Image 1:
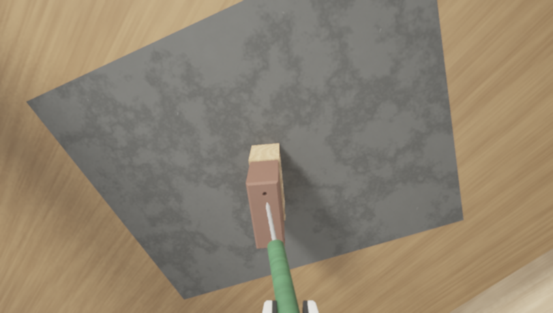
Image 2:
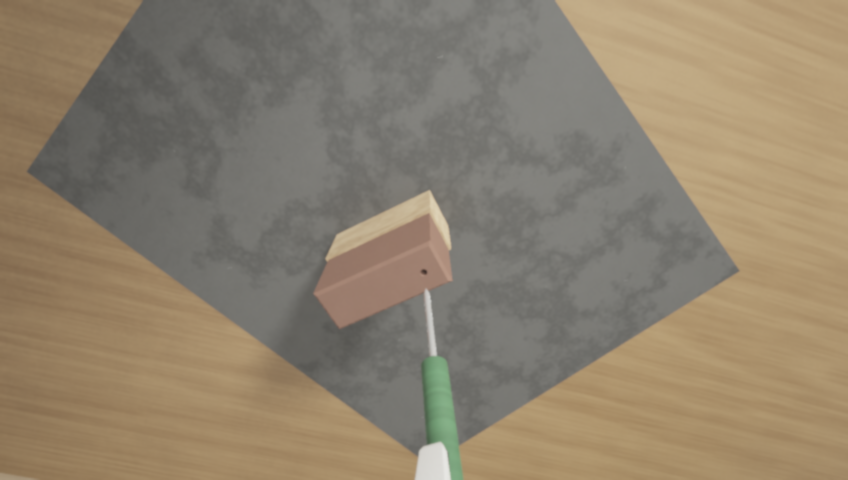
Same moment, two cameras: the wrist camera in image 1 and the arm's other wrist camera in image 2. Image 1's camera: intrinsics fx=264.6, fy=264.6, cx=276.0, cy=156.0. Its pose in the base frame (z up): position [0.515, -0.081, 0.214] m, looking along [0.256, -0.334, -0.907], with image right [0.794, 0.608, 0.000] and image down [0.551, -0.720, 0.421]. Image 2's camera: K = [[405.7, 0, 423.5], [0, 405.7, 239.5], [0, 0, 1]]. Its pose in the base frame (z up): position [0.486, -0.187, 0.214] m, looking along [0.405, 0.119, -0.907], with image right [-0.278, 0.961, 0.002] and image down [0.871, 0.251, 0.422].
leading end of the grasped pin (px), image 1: (267, 202)
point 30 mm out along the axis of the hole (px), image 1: (262, 223)
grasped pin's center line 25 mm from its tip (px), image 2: (430, 333)
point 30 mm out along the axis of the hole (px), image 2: (424, 314)

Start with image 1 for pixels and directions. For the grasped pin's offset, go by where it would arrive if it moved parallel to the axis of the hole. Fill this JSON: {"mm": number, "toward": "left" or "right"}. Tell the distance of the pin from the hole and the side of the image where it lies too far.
{"mm": 2.0, "toward": "right"}

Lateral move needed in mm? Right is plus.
-2.0 mm
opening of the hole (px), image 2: (423, 272)
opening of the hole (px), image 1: (264, 194)
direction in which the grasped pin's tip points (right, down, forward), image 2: [-0.06, -0.53, 0.84]

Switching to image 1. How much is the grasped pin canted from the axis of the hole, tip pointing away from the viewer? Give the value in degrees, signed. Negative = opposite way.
1
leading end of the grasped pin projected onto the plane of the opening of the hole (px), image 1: (267, 193)
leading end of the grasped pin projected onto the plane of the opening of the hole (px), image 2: (425, 276)
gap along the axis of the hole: 10.2 mm
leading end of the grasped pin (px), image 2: (425, 288)
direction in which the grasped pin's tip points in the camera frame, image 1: [-0.14, -0.41, 0.90]

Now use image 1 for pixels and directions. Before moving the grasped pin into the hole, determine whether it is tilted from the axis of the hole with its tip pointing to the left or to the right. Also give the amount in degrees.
8° left

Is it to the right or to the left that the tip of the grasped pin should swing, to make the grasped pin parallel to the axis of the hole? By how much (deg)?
8° right
